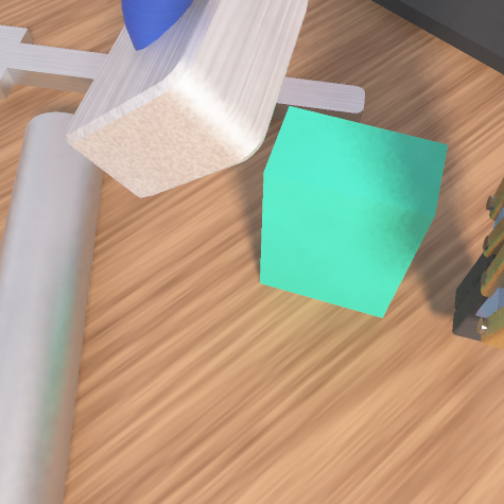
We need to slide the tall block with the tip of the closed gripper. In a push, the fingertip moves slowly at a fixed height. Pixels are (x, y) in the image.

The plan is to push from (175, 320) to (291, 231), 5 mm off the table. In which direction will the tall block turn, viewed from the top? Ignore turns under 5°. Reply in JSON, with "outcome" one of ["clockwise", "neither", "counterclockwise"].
{"outcome": "clockwise"}

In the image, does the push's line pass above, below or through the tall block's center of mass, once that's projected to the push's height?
Above it

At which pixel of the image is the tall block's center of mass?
(340, 223)

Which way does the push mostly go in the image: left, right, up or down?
right
